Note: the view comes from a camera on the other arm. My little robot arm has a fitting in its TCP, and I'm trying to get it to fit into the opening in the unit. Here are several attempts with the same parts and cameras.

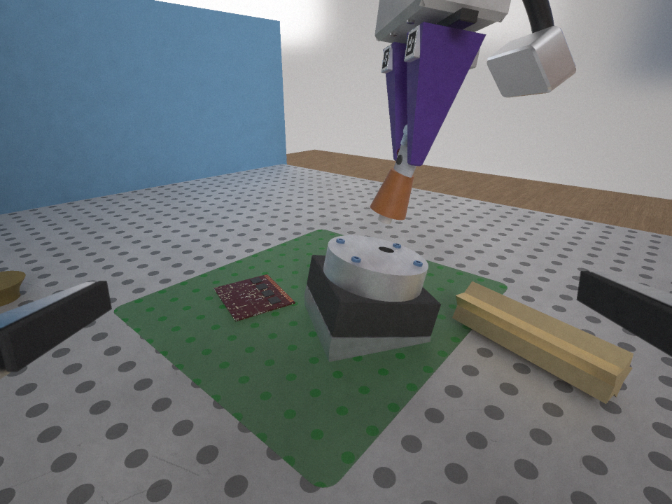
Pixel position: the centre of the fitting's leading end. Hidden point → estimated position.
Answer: (384, 221)
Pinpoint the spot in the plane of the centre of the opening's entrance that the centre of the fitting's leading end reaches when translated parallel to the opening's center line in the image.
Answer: (378, 242)
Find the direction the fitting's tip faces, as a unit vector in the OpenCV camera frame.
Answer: [-0.29, 0.87, 0.40]
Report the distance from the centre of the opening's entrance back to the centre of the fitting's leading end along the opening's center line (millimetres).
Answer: 18

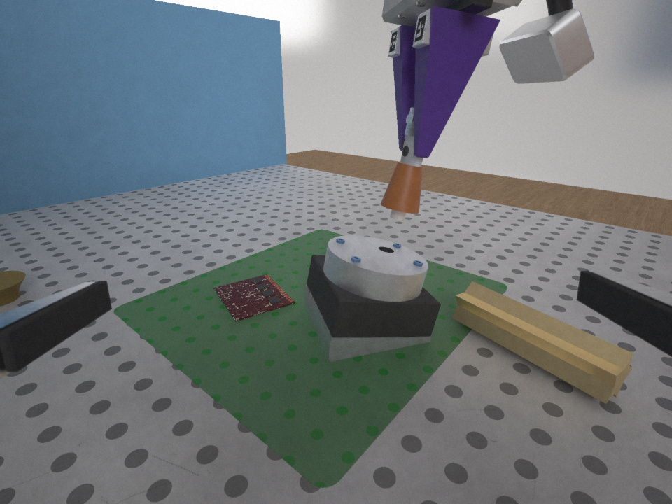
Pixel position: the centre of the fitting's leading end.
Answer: (397, 218)
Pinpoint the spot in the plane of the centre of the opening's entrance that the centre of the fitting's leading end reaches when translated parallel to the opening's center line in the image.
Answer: (388, 250)
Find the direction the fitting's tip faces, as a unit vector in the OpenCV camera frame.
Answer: [-0.18, 0.93, 0.31]
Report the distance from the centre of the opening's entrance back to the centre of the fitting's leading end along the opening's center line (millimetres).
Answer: 25

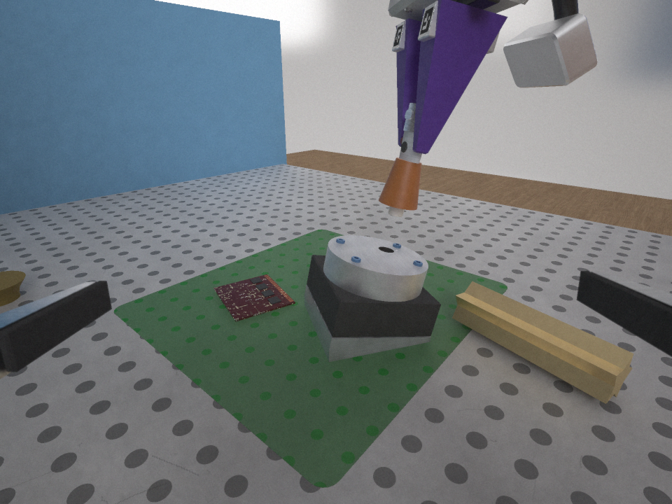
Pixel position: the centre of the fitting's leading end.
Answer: (395, 214)
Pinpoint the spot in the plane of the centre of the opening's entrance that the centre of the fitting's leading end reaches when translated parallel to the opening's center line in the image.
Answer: (386, 249)
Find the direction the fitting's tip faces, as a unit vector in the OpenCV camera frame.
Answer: [-0.19, 0.92, 0.34]
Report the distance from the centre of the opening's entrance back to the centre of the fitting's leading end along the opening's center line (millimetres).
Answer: 28

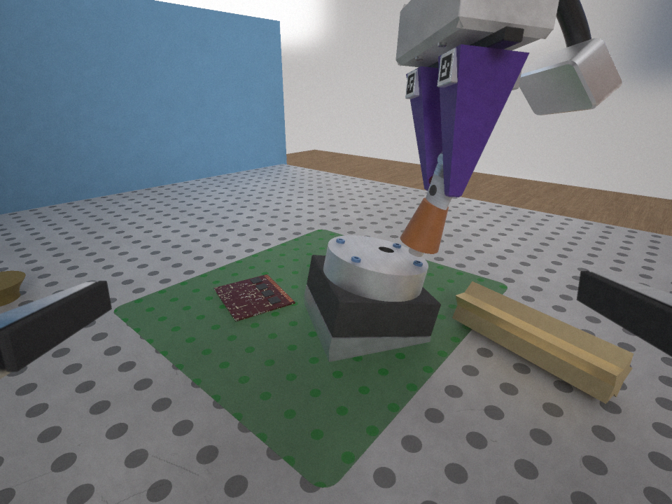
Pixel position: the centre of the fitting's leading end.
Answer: (415, 253)
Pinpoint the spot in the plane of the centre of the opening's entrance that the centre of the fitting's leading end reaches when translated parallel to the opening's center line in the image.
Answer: (413, 260)
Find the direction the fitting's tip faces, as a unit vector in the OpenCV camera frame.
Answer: [-0.26, 0.86, 0.43]
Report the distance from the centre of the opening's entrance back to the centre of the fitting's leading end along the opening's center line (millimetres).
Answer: 6

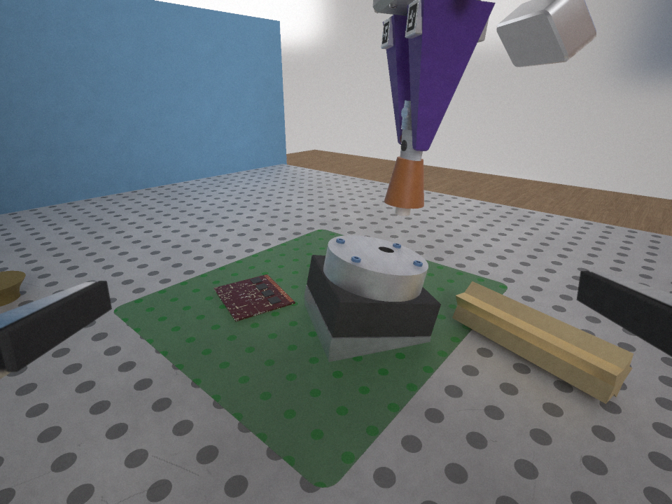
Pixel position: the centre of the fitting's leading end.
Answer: (402, 213)
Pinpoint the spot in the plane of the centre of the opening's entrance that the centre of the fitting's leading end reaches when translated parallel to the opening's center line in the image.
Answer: (392, 251)
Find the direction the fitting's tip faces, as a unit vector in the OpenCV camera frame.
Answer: [-0.07, 0.93, 0.37]
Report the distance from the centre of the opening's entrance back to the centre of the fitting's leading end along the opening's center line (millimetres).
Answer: 30
